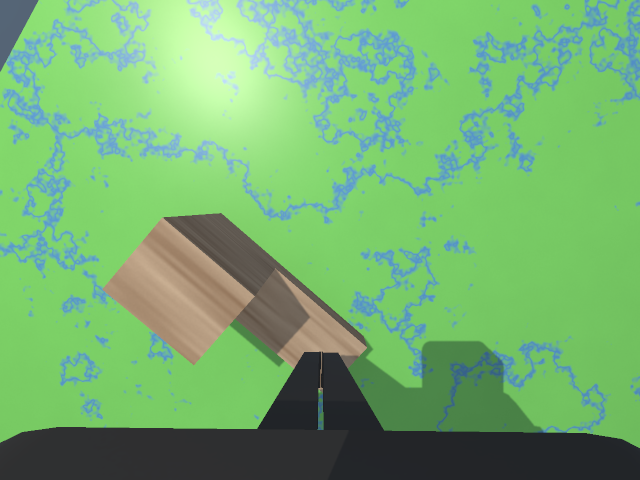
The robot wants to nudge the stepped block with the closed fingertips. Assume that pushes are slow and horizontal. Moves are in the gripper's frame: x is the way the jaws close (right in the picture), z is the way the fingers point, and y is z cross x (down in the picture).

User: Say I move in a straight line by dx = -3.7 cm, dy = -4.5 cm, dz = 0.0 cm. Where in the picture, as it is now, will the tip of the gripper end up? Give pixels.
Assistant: [227, 243]

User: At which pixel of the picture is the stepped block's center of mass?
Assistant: [236, 288]

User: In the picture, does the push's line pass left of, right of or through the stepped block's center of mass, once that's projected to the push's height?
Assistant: Right of it

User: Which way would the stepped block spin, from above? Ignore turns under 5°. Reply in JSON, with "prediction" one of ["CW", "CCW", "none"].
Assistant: {"prediction": "CCW"}

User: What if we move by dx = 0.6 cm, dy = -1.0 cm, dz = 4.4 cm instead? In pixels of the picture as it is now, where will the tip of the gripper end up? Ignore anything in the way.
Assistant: [332, 301]

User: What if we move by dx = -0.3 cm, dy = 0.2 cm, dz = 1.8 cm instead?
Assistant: [313, 344]

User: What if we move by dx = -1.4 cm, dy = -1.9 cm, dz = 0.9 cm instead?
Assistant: [287, 303]

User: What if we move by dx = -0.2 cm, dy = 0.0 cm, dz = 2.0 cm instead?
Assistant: [317, 338]

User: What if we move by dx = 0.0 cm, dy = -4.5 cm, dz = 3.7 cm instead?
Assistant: [322, 235]

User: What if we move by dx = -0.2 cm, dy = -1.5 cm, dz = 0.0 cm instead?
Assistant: [317, 319]
